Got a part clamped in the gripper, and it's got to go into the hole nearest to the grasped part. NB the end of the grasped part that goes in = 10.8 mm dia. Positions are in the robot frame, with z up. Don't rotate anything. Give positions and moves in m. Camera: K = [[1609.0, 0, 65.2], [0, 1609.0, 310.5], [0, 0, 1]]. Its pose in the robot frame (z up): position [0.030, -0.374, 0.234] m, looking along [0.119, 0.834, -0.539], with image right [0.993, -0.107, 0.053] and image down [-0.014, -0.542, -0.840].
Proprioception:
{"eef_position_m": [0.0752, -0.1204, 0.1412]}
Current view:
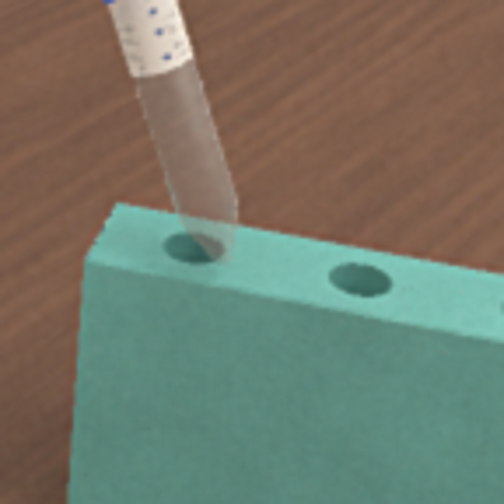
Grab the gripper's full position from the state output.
[0.0752, -0.1204, 0.1412]
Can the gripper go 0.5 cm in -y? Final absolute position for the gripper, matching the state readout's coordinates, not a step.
[0.0752, -0.1254, 0.1412]
